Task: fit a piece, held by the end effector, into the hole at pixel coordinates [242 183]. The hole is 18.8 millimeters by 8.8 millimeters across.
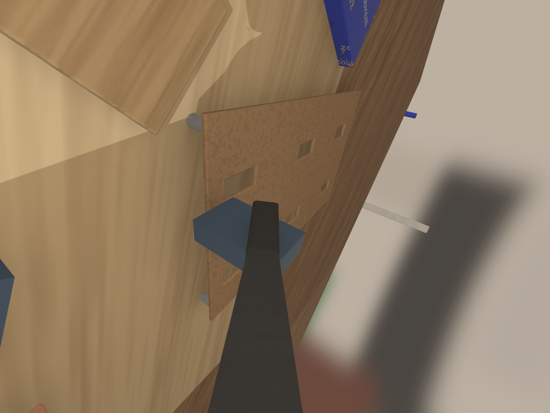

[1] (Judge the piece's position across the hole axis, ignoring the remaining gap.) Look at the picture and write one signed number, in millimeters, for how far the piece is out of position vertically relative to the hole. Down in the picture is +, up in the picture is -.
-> +16 mm

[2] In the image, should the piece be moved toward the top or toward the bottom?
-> Top

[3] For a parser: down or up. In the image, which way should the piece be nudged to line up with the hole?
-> up

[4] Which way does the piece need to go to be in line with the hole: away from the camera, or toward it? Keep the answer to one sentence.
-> It needs to go away from the camera.
